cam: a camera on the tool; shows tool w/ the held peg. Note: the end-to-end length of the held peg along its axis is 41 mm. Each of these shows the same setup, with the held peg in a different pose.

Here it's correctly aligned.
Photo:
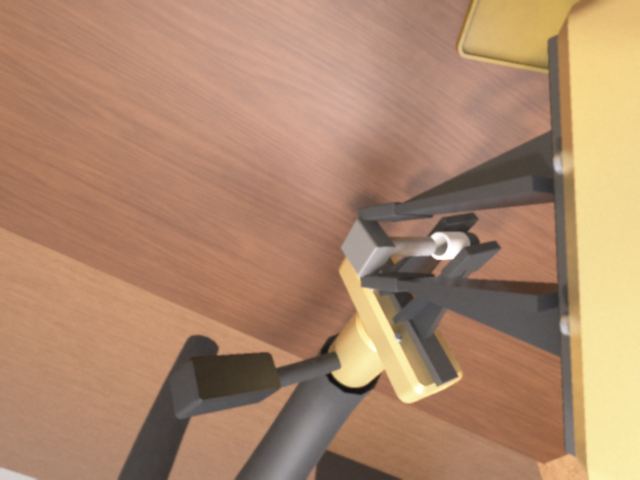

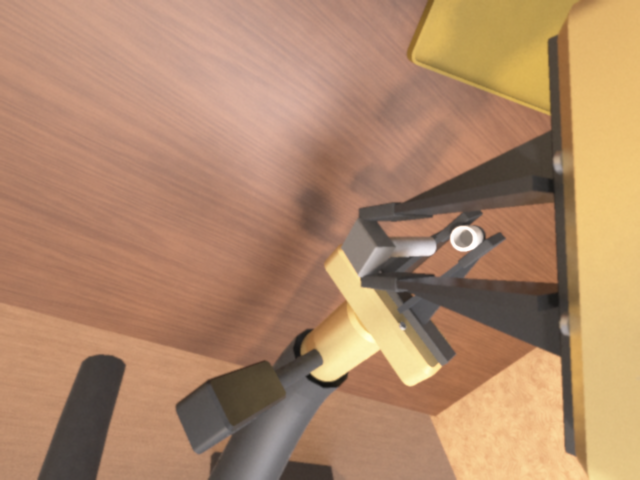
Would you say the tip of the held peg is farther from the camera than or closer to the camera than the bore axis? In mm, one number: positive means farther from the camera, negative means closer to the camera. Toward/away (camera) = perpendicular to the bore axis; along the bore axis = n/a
+7
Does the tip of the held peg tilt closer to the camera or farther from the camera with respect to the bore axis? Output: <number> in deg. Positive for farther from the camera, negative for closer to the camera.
-20
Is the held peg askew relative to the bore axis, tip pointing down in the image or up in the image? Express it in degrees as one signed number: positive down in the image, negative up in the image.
+6
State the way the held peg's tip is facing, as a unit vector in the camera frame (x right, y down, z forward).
[0.84, -0.01, 0.54]

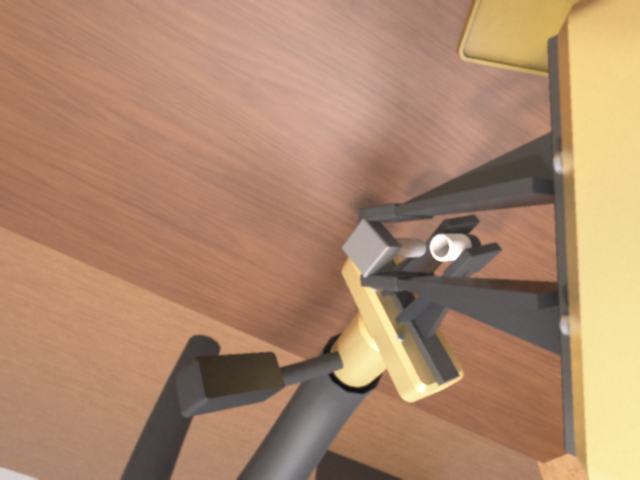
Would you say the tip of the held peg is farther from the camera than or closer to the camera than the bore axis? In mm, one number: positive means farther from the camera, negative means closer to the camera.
+4
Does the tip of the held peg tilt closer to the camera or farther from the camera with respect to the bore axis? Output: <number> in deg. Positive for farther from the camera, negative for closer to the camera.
+12
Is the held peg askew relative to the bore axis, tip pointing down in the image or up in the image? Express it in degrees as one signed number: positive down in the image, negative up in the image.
+1
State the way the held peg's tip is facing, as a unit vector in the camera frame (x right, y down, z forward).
[0.71, 0.01, 0.71]

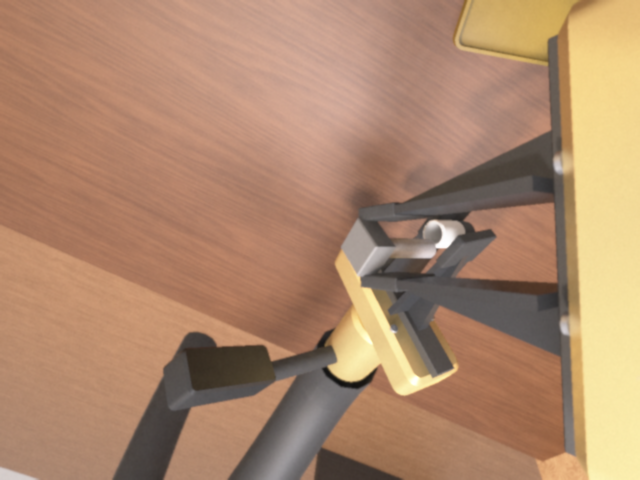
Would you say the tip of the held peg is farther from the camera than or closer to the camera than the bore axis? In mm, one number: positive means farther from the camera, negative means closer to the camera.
0
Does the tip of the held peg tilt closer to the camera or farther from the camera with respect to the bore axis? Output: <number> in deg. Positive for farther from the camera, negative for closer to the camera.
0
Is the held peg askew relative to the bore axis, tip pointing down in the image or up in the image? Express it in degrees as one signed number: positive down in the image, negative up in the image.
+2
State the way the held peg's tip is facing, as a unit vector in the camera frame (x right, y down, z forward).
[0.84, 0.03, 0.53]

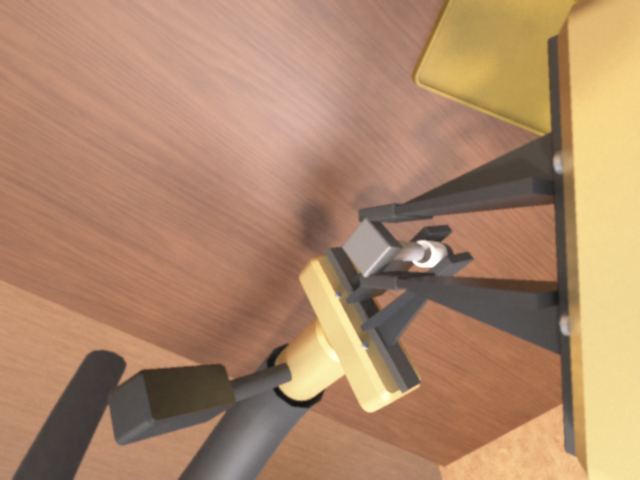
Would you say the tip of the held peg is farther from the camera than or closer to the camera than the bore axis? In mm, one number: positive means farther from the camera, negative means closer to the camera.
0
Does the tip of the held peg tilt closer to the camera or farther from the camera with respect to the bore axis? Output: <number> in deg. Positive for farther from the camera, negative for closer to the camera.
0
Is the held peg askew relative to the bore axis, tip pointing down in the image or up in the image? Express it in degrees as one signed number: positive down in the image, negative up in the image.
0
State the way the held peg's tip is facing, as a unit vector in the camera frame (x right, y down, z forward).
[0.68, 0.07, 0.73]

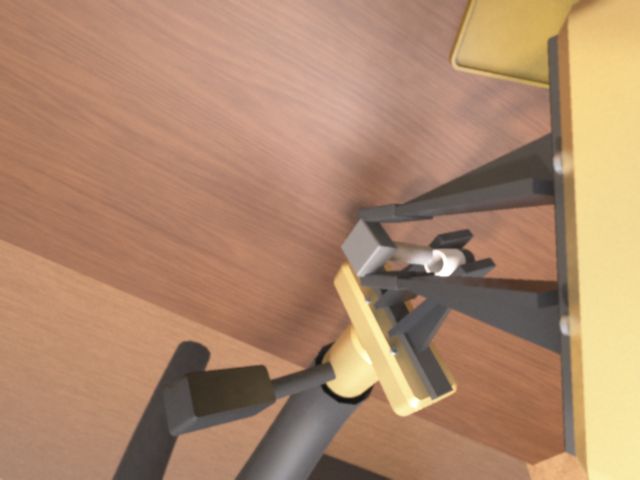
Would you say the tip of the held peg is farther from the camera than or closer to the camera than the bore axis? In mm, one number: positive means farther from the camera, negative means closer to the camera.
-1
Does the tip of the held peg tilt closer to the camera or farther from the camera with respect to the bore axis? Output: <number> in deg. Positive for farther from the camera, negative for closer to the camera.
+2
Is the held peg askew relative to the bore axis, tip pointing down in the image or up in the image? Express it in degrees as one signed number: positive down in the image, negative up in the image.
+6
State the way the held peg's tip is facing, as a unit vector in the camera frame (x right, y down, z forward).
[0.81, 0.11, 0.58]

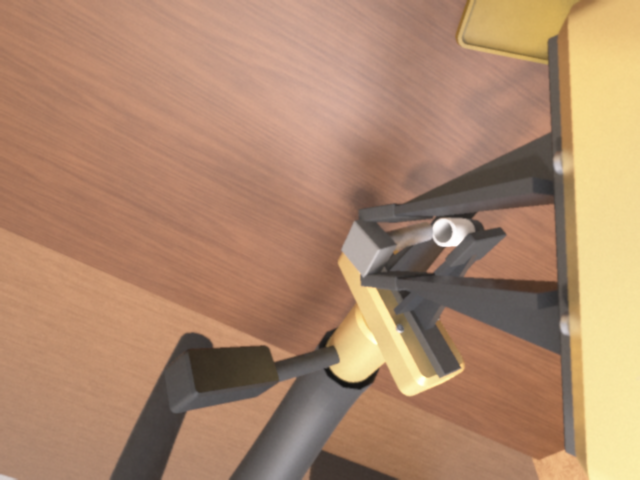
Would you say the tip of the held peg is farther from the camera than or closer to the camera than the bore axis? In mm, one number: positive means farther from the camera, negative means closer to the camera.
+5
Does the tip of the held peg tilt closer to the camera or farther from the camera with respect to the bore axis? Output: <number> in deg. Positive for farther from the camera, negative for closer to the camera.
+1
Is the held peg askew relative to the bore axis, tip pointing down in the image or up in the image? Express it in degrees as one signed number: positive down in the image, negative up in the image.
-11
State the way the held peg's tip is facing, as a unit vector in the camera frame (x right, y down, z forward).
[0.81, -0.19, 0.56]

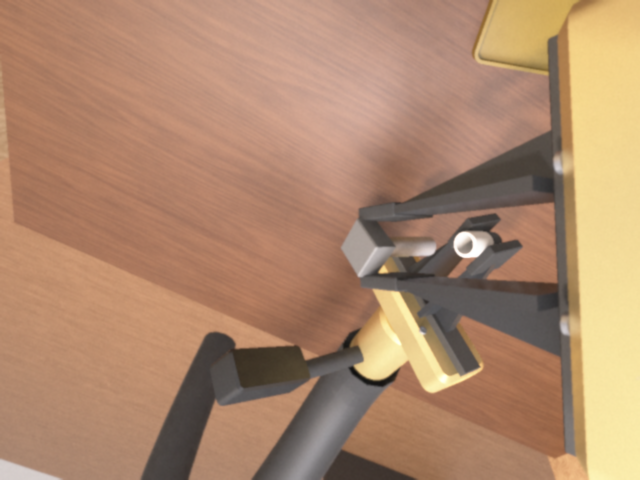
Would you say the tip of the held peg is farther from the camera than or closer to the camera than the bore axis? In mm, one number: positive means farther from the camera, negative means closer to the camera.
-2
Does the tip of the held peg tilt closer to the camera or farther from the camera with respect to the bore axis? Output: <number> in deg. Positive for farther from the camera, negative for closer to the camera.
+1
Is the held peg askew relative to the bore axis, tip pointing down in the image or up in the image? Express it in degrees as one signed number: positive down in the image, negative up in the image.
0
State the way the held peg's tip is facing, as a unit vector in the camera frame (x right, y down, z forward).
[0.84, -0.01, 0.54]
